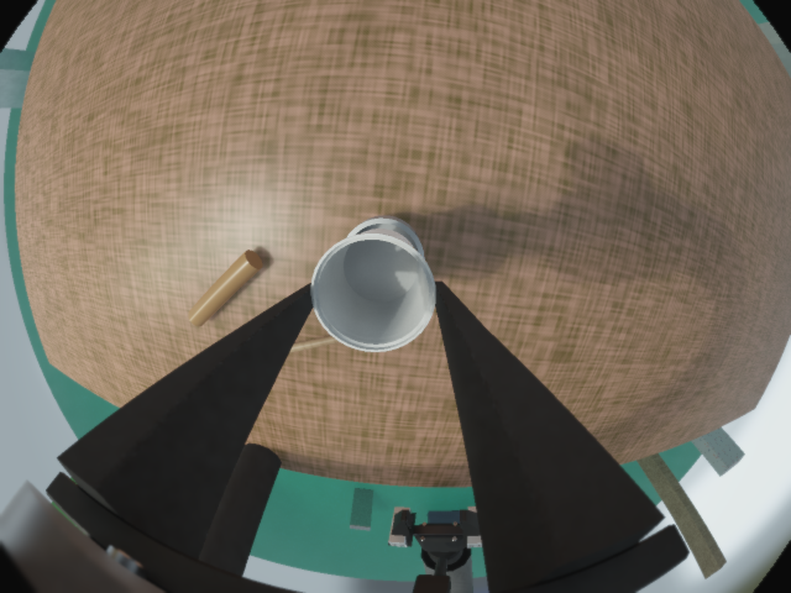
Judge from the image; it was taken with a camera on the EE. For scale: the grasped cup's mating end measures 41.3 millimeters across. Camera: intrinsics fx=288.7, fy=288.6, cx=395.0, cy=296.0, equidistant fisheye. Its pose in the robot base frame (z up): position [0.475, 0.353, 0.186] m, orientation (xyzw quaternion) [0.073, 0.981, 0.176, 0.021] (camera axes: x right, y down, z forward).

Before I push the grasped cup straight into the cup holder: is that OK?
Yes. It's lined up and straight, so slide it straight in.
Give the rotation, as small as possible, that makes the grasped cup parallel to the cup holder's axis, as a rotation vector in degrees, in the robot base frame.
[0, 0, 0]
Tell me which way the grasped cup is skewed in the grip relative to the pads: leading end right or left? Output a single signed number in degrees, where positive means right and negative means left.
0
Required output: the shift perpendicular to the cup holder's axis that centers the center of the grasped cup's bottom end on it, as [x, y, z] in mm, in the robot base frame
[0.0, 0.0, 0.0]
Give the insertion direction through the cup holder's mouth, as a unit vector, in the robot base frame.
[0.00, 0.00, -1.00]
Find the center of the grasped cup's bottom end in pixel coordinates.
(380, 267)
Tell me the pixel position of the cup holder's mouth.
(382, 260)
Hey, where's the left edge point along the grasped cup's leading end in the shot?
(342, 267)
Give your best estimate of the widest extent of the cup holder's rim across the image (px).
74 px
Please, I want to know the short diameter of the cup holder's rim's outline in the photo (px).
71 px
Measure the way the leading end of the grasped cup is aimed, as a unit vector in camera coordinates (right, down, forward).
[0.02, -0.35, 0.94]
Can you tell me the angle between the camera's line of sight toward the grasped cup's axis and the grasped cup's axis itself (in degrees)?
15 deg
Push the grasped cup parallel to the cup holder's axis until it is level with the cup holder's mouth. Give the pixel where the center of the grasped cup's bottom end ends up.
(382, 260)
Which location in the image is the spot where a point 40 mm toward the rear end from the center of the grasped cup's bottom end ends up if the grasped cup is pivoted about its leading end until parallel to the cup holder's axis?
(373, 292)
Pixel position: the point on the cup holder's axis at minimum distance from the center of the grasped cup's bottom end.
(380, 267)
